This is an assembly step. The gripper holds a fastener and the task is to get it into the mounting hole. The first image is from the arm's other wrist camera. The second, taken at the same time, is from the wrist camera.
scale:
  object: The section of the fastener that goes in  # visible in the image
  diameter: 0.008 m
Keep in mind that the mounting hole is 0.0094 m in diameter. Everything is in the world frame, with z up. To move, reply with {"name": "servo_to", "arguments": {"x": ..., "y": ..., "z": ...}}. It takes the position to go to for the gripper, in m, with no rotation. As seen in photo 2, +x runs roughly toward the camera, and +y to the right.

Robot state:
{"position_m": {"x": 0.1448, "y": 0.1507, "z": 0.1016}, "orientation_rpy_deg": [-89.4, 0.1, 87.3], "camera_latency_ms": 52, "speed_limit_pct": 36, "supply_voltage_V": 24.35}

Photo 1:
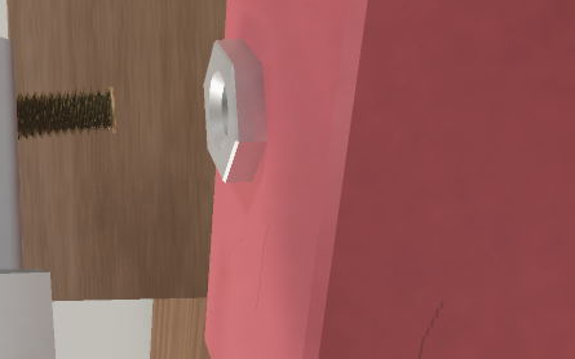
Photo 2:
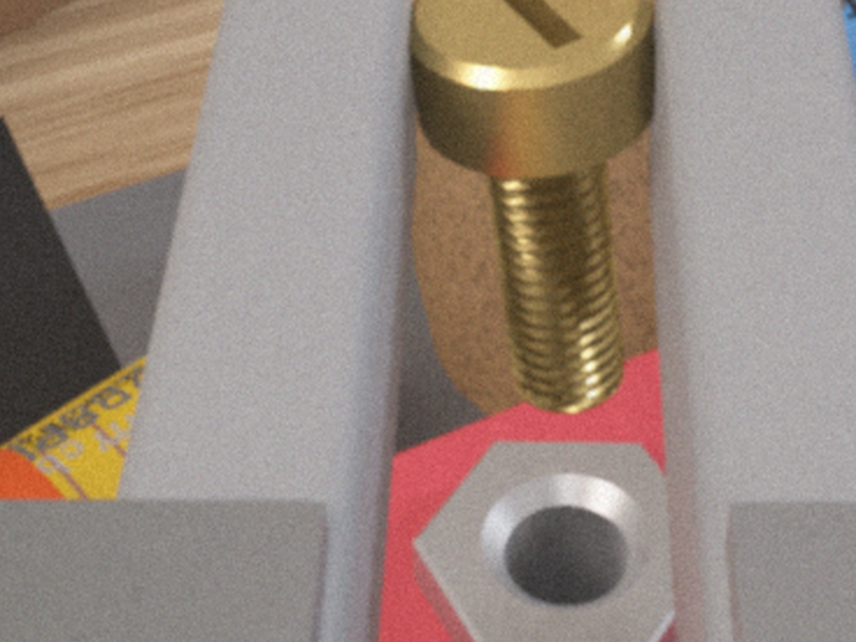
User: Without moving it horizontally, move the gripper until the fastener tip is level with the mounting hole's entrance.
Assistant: {"name": "servo_to", "arguments": {"x": 0.1448, "y": 0.1507, "z": 0.0853}}
